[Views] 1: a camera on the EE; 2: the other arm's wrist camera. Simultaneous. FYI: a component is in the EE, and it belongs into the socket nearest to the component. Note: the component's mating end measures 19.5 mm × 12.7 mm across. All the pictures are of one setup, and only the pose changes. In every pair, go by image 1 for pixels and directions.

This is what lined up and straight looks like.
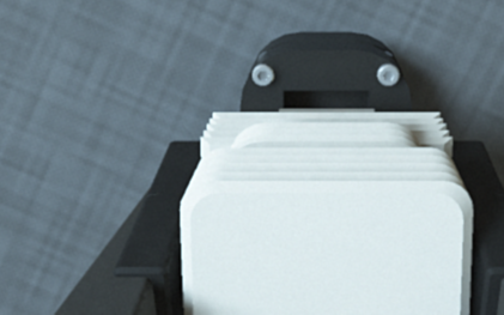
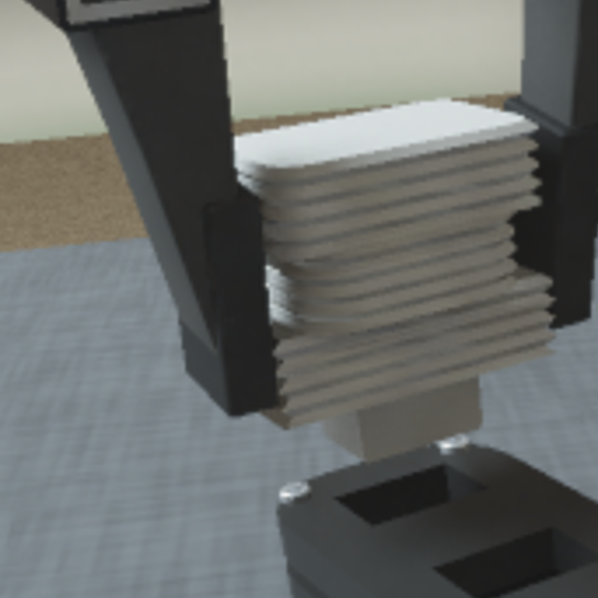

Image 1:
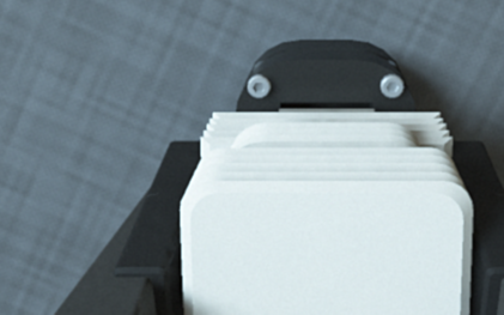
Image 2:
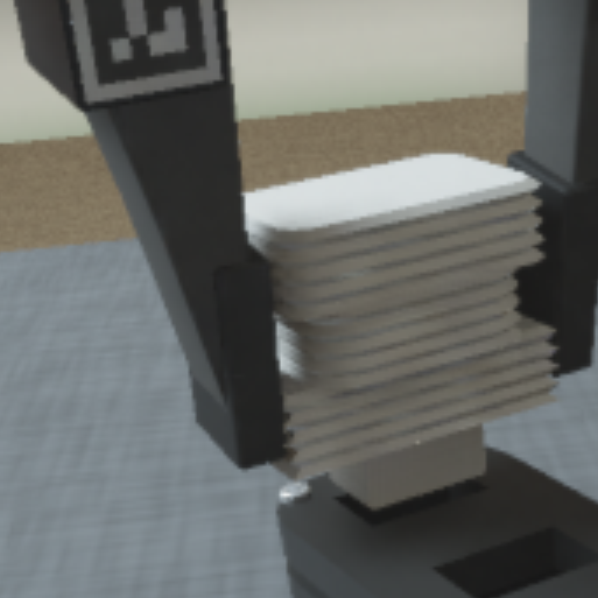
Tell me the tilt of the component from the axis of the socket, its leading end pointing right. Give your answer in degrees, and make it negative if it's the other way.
0
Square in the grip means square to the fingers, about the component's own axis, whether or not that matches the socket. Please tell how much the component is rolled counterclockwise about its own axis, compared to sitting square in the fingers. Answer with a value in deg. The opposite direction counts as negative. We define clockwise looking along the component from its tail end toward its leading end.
0
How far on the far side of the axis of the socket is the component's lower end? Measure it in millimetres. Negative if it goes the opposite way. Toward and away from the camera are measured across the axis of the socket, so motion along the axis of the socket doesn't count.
0
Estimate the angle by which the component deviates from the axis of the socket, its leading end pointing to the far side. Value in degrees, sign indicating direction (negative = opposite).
0
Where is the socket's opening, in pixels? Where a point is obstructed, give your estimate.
[326, 131]

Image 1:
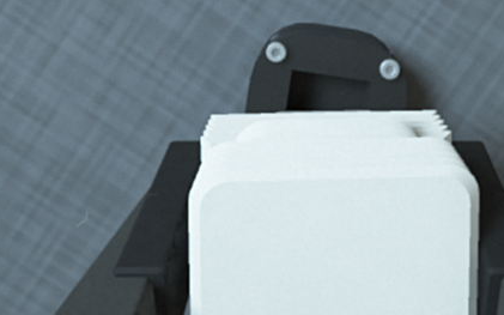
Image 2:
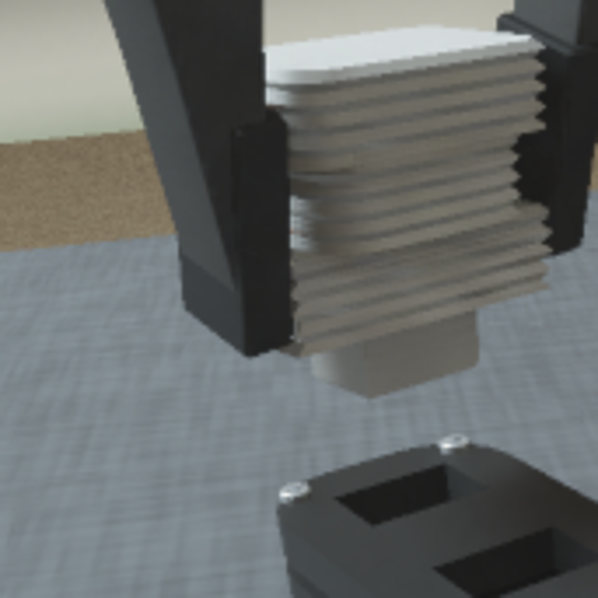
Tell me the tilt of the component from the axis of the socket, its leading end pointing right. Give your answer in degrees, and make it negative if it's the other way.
-2
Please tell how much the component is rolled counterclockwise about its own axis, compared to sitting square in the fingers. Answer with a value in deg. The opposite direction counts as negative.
0
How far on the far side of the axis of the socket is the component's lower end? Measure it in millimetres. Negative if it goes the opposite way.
2
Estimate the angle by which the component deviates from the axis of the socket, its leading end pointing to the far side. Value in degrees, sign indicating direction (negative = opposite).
-1
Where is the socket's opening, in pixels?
[327, 100]

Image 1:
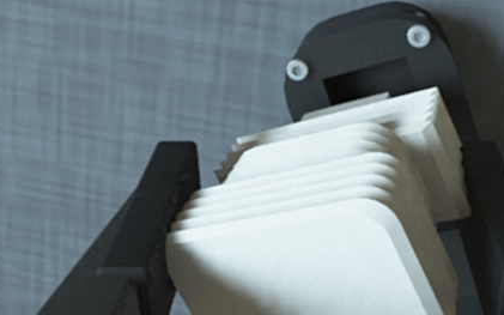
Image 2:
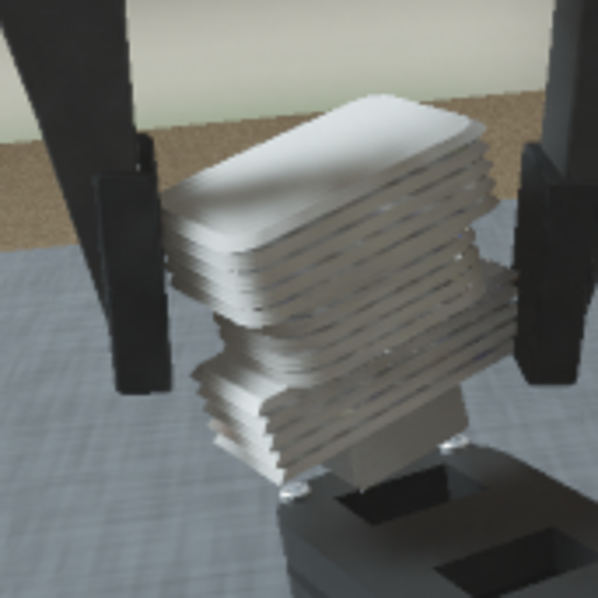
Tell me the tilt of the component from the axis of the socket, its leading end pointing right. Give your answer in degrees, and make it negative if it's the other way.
8
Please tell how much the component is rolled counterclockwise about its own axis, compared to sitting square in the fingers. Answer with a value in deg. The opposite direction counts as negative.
25
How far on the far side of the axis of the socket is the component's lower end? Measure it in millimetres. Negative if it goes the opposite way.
4
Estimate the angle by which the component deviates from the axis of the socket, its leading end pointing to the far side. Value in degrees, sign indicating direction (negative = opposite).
-8
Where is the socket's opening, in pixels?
[372, 94]
